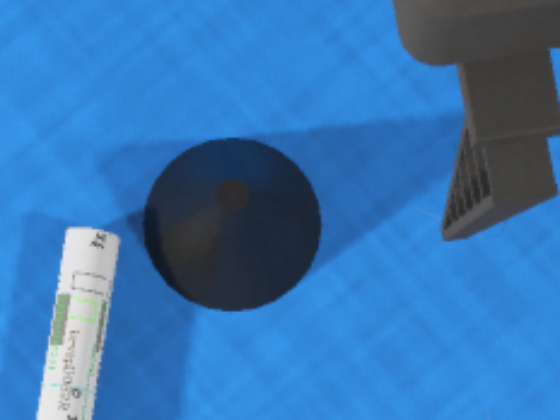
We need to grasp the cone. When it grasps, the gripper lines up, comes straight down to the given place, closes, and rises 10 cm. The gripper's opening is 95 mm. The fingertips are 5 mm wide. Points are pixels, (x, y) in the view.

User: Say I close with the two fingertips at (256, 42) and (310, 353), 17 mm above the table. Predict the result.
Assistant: A finger catches its edge, and pushes it aside.
